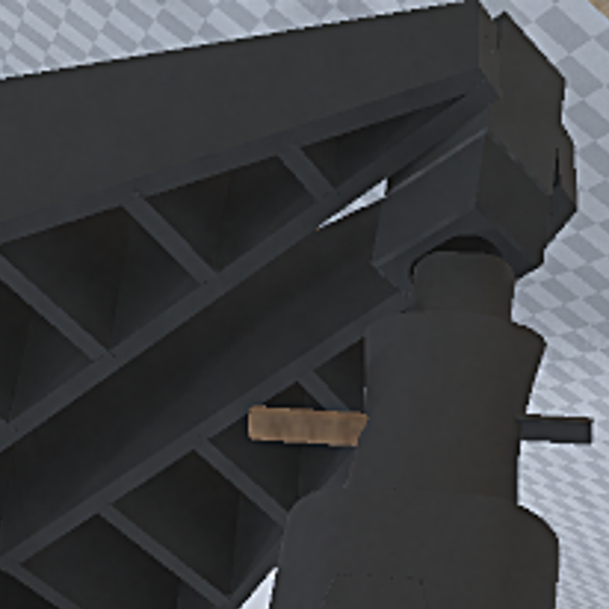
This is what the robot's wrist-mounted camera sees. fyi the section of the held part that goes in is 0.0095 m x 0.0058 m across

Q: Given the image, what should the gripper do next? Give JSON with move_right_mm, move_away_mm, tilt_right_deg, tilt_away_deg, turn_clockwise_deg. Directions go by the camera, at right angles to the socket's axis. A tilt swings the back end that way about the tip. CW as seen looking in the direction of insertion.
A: {"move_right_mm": -1.0, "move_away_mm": 1.3, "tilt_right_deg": 0, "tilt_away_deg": 0, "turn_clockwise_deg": -39}

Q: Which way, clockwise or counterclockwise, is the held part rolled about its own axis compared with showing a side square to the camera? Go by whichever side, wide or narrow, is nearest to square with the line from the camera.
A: counterclockwise

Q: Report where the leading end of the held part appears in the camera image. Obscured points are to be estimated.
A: (465, 275)

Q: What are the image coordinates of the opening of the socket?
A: (455, 268)

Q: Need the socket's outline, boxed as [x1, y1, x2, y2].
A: [409, 234, 502, 300]

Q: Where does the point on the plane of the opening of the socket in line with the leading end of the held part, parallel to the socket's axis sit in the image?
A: (467, 260)

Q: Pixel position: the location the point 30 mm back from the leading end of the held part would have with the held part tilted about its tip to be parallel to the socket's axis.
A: (423, 545)

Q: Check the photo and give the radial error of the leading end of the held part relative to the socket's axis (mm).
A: 1.6 mm
